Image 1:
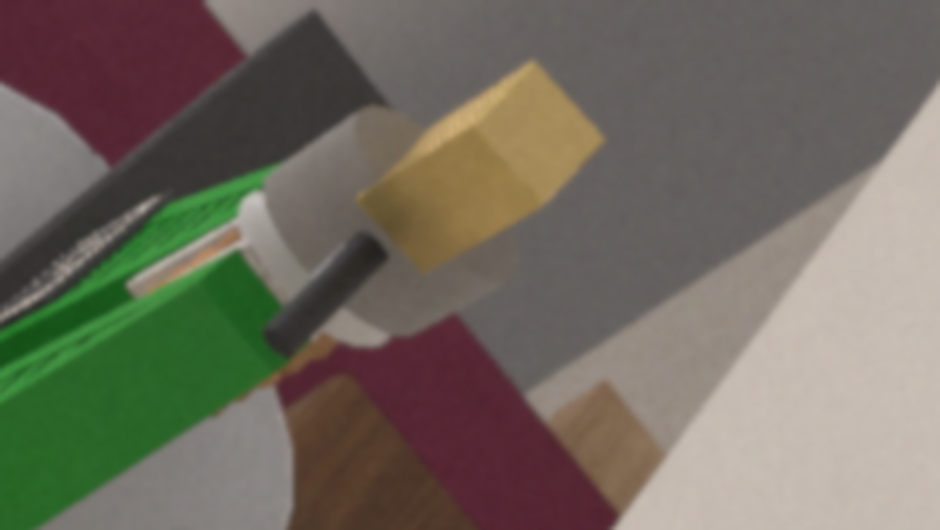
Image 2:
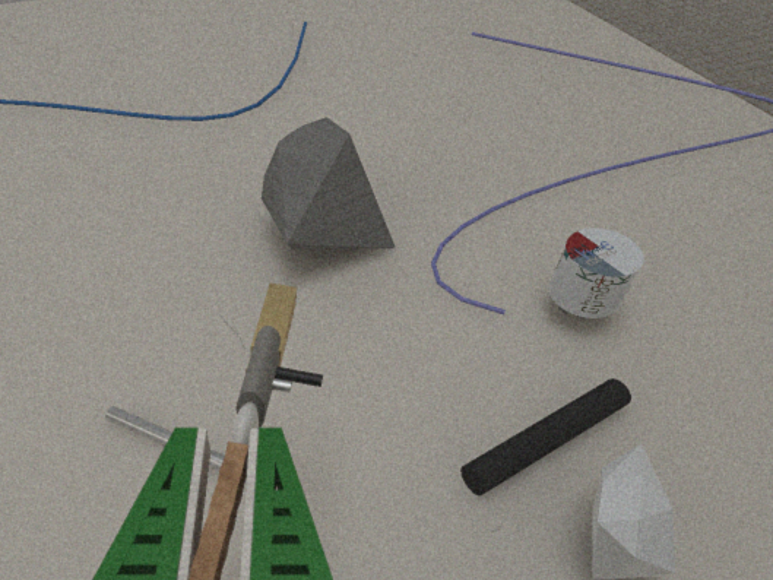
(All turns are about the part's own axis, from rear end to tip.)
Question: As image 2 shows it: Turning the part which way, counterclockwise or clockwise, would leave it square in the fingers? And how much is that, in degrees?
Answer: counterclockwise, 4°
